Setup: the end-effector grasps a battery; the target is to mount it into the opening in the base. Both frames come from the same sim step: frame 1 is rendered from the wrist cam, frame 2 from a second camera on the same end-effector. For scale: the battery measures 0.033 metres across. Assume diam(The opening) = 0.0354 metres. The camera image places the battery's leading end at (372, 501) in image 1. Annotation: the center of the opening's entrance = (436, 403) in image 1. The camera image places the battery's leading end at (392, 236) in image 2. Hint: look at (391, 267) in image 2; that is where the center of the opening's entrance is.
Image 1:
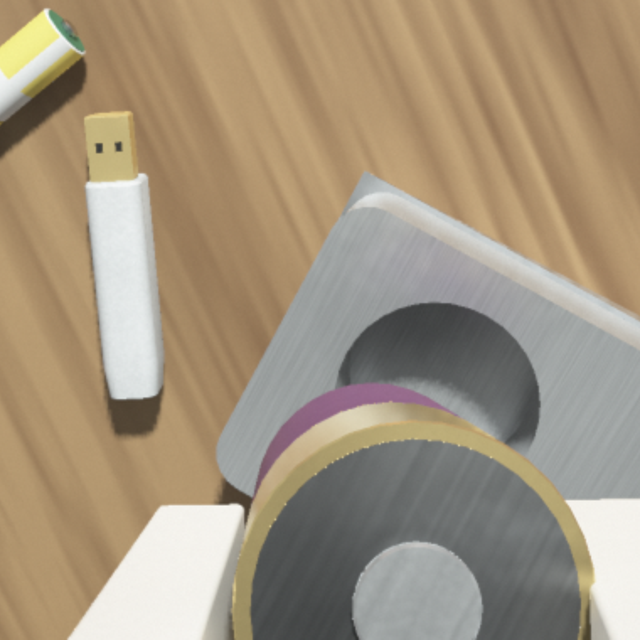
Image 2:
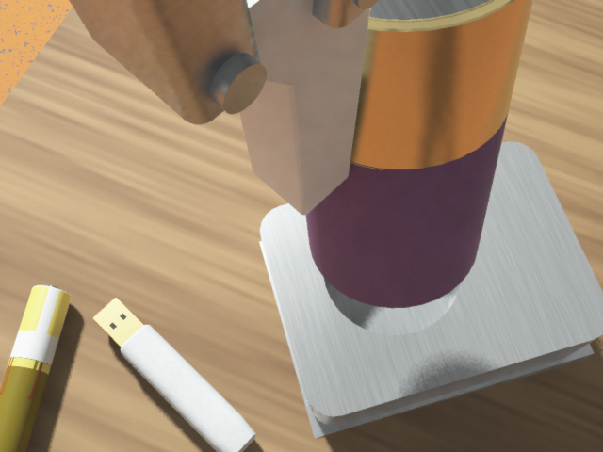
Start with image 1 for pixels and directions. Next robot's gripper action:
Tilt the battery's tail end 6.7° to the left and 13.9° away from the viewer, pivoting on its leading end. Move the battery 6.0 mm to the right and 4.5 mm toward the viewer. Then guide it straight in.
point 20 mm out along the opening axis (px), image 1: (429, 438)
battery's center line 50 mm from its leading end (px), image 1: (405, 579)
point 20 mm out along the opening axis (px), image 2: (397, 239)
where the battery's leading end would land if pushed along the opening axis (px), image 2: (382, 293)
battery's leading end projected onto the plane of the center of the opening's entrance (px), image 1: (396, 418)

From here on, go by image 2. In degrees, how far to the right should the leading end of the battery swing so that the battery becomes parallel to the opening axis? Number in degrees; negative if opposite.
-4.8

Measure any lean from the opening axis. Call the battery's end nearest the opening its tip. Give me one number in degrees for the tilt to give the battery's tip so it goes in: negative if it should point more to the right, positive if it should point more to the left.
+4.8°

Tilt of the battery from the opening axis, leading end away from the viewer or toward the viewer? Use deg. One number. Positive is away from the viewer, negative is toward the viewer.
-14.7

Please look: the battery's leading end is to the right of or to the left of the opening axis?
left

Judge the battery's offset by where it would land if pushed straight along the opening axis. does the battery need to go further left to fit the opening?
no
